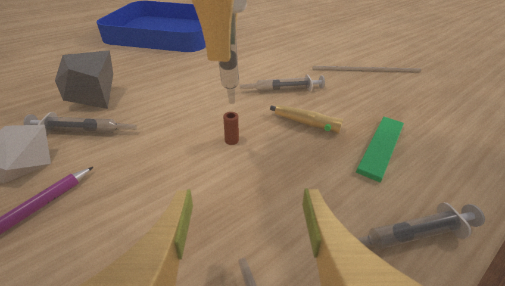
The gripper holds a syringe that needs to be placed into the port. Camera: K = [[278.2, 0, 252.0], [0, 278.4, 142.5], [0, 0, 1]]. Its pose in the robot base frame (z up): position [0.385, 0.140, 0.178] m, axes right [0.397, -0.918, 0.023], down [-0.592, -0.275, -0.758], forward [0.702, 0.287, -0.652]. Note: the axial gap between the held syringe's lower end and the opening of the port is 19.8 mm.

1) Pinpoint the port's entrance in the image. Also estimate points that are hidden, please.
(230, 115)
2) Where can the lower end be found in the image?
(232, 101)
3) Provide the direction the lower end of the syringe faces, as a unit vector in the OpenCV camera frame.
[0.00, 0.50, 0.86]
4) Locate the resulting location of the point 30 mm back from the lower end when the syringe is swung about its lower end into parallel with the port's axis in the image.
(230, 61)
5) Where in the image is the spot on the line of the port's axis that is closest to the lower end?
(230, 93)
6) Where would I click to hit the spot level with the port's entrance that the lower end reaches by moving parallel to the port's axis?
(232, 123)
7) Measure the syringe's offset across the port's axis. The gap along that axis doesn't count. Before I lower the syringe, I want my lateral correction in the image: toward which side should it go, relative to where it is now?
The left.
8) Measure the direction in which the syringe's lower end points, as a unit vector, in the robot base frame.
[0.31, 0.11, -0.94]
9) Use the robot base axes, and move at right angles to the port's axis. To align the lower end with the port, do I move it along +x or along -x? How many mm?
+x, 9 mm
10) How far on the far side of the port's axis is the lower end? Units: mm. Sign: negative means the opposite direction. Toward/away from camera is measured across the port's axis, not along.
-11
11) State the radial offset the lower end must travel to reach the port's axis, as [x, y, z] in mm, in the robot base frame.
[9.2, 6.2, 0.0]
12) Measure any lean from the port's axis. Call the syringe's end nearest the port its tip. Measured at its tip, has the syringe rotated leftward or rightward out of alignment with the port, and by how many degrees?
Rightward, 3°
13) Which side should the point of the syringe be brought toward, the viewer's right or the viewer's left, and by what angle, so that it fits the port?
The viewer's left, 3°
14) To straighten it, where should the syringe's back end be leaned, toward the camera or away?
It should be leaned away from the camera.
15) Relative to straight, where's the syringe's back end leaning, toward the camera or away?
It's leaning toward the camera.
